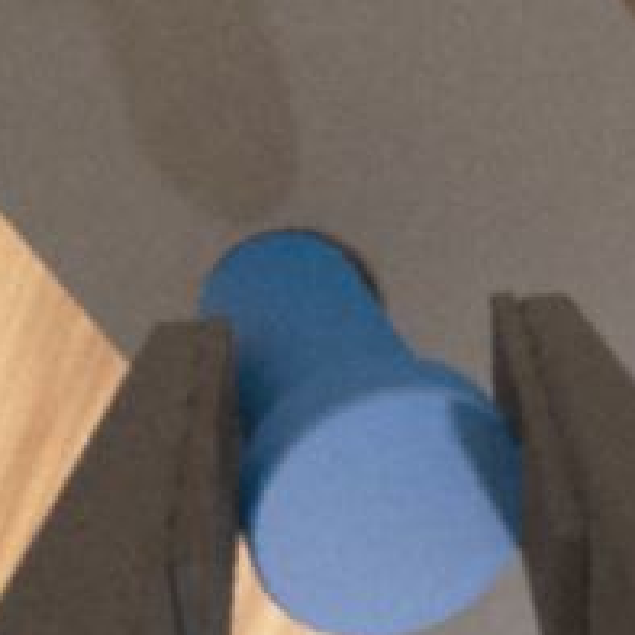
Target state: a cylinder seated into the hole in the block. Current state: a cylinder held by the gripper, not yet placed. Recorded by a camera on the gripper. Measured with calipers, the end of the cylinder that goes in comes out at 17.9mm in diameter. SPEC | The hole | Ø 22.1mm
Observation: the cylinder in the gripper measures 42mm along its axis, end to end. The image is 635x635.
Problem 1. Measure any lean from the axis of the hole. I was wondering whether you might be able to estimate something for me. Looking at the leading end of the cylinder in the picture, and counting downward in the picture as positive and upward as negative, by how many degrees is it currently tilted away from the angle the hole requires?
-15°
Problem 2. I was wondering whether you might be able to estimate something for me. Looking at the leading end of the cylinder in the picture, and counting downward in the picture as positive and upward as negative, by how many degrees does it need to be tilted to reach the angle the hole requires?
+15°
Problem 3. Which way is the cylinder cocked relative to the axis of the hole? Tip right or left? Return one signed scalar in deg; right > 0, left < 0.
-13
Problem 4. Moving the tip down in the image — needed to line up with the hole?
yes
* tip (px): (282, 310)
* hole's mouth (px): (290, 320)
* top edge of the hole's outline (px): (289, 228)
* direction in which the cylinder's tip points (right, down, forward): [-0.26, -0.42, 0.87]
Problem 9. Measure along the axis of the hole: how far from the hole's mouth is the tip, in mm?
Hard to tell when looking along the axis: probably 11 to 27 mm. A look from the side would help.
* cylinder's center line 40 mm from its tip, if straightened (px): (272, 393)
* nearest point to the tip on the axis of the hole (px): (289, 342)
